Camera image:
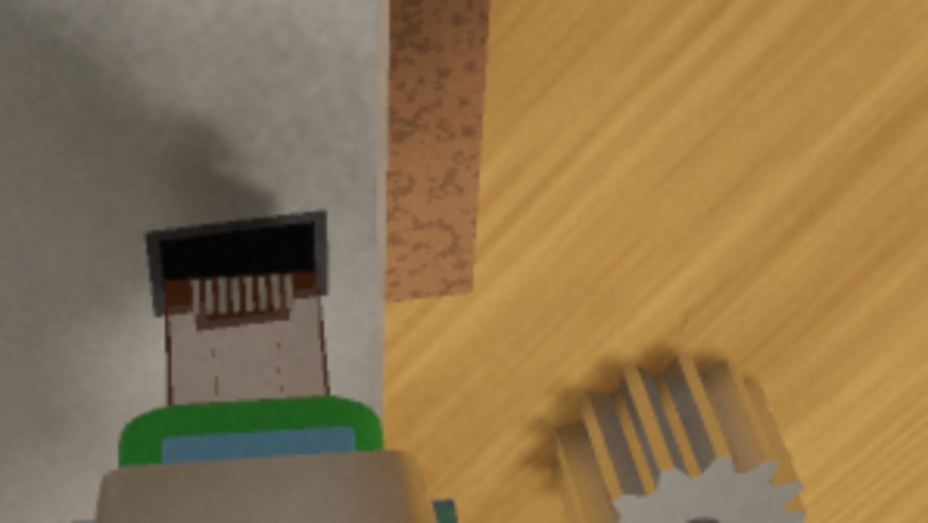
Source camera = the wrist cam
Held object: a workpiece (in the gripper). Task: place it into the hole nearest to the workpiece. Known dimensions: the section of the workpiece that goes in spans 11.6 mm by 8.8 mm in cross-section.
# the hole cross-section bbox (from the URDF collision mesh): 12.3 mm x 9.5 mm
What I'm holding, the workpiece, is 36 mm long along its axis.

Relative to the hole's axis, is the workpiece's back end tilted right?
No
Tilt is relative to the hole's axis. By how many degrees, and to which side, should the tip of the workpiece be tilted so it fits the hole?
5.4° to the left
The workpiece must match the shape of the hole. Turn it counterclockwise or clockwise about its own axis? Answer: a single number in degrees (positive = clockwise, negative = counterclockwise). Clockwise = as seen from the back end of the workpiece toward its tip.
0.0
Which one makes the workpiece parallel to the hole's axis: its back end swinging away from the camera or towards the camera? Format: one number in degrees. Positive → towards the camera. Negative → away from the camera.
0.9
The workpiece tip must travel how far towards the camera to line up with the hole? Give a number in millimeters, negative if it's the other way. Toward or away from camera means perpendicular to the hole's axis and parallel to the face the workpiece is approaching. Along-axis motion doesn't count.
-1.5
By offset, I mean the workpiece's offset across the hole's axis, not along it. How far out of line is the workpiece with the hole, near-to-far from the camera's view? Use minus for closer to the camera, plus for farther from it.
-1.5 mm
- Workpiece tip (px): (243, 304)
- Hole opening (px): (238, 264)
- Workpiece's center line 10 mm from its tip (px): (248, 401)
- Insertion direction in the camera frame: [-0.17, -0.77, 0.61]
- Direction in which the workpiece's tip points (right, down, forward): [-0.08, -0.79, 0.60]
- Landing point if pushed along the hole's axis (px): (233, 251)
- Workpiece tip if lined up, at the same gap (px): (249, 316)
